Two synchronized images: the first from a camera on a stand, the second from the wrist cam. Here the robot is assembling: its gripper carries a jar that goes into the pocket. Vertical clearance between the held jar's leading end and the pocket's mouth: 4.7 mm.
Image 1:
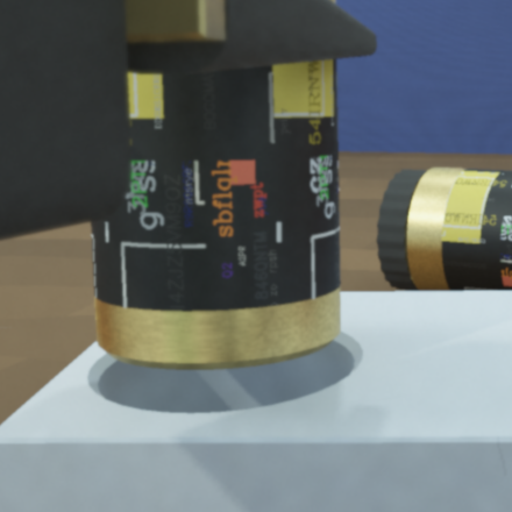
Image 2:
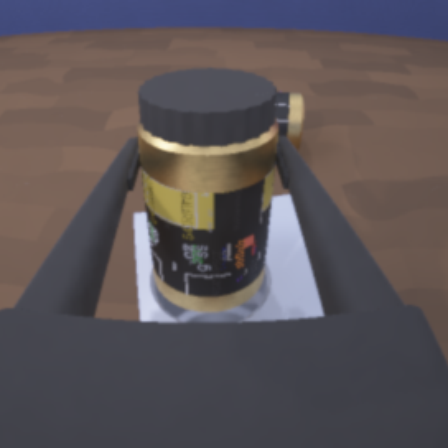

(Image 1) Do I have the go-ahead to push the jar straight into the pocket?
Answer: Not yet. Tilt the jar's top 2 deg left and 5 deg towards the camera, pivoting on its lower end. Then push it straight in.
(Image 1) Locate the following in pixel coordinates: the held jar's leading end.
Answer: [222, 341]
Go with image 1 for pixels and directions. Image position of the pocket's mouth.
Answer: [228, 359]
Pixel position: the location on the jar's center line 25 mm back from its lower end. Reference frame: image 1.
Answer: [218, 231]
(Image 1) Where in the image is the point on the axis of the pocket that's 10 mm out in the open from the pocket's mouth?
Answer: [225, 317]
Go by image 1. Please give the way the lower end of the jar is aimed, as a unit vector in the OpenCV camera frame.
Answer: [0.01, 0.99, 0.12]
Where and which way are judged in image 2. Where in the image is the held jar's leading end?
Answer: [208, 272]
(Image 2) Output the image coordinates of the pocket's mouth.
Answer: [210, 277]
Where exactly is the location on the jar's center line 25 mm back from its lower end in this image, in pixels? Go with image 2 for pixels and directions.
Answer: [208, 234]
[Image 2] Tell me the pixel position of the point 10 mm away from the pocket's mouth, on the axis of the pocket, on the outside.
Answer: [210, 264]
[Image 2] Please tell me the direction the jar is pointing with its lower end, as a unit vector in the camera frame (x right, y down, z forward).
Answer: [0.01, 0.91, 0.41]
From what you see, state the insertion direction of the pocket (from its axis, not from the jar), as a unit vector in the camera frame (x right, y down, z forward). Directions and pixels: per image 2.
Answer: [0.01, 0.87, 0.50]
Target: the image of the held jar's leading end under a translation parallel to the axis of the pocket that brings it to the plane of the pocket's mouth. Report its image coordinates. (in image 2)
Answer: [208, 278]
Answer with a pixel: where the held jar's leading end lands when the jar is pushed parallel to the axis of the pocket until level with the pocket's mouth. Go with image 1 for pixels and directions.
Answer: [223, 360]
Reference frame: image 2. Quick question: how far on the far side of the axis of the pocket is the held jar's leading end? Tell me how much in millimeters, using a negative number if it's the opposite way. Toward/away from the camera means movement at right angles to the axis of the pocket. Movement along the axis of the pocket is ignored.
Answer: -0.8
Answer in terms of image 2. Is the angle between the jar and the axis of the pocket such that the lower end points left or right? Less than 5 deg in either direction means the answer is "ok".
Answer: ok
